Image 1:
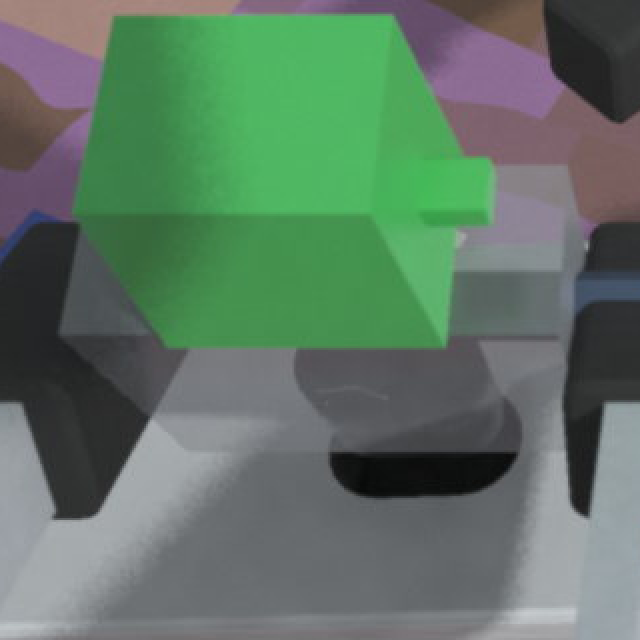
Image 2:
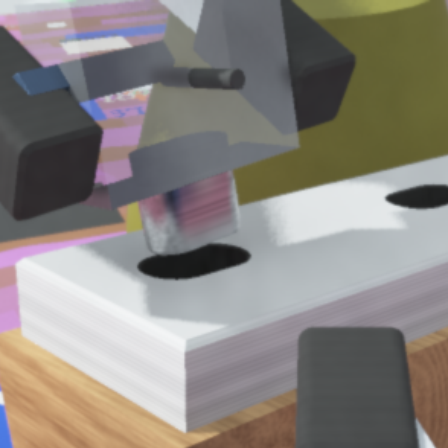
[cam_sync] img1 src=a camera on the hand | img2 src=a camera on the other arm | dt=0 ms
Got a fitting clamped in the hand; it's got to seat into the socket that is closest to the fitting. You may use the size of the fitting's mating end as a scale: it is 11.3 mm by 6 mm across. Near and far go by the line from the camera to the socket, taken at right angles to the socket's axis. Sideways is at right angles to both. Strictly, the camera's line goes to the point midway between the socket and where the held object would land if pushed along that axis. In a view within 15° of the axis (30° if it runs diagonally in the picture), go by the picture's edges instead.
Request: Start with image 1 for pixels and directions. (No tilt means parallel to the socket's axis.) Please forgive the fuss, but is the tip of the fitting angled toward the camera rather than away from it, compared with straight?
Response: No

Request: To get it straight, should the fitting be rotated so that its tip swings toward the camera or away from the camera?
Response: Toward the camera

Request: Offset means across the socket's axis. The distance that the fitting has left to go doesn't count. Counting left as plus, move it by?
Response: 0.6 mm
